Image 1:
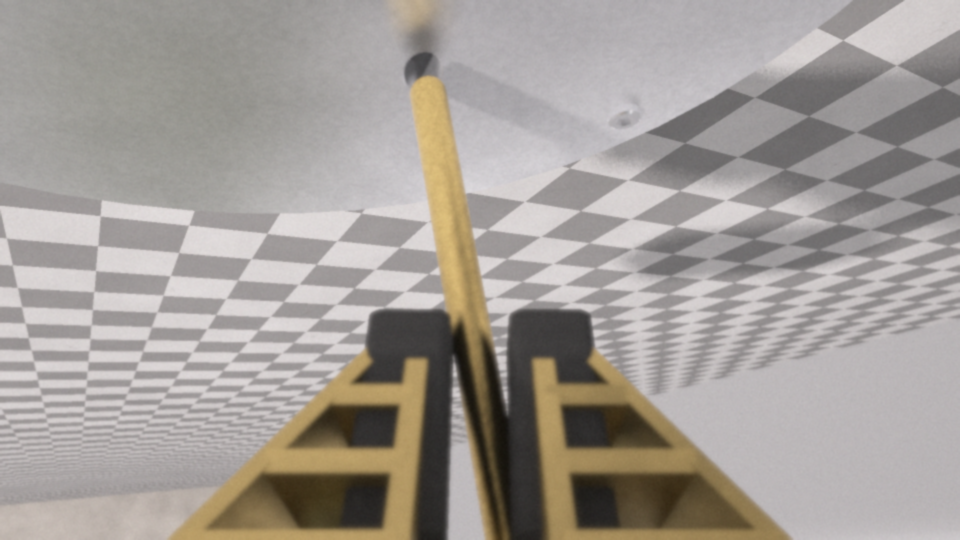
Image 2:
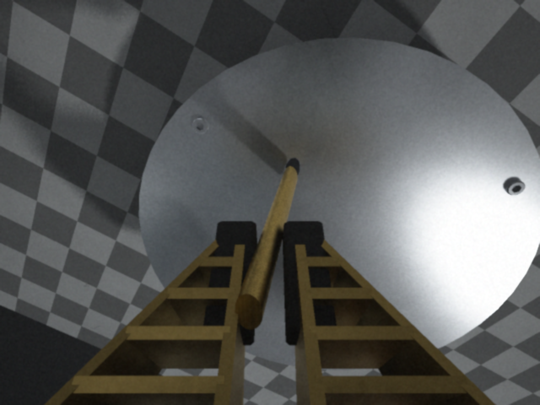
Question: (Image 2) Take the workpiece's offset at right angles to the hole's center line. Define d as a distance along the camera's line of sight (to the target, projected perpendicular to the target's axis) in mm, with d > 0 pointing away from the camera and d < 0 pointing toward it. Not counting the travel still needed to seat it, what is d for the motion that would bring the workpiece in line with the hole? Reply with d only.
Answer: -1.1
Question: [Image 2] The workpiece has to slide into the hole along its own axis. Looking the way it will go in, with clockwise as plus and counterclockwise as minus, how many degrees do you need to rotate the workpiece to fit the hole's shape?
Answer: +9°
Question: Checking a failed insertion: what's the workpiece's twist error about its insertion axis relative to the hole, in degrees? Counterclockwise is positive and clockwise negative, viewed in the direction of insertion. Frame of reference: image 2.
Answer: 9°
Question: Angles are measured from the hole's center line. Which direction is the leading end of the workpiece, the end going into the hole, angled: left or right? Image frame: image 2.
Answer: right
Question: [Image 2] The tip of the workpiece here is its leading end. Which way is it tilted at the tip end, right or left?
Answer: right
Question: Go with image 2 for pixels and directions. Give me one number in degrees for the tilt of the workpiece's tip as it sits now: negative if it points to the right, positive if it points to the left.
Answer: -4°
